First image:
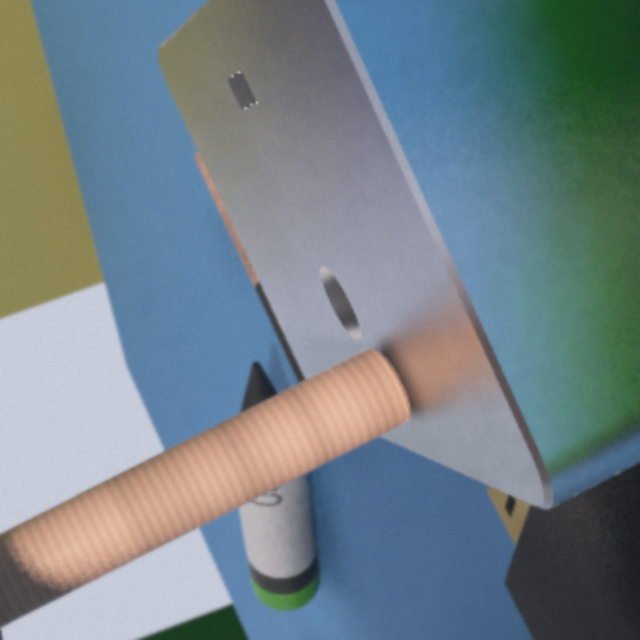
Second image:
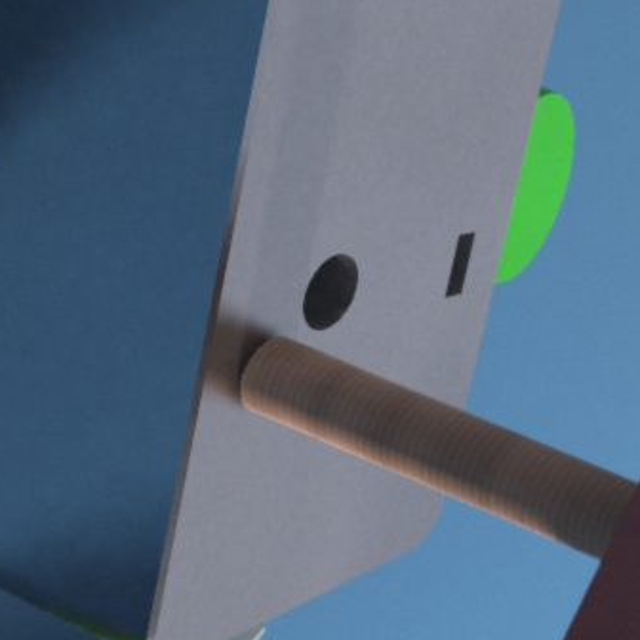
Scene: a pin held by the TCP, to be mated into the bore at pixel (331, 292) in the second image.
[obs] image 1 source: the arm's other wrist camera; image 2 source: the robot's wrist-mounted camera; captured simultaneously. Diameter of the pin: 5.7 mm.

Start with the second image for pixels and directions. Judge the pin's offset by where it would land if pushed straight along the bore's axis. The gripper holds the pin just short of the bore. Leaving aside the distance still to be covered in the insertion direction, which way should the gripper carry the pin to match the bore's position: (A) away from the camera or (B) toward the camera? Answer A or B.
A
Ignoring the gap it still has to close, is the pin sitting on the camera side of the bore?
Yes
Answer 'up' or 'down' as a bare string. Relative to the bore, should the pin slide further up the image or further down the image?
up
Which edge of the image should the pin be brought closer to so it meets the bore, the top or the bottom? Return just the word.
top
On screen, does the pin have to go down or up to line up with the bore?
Up
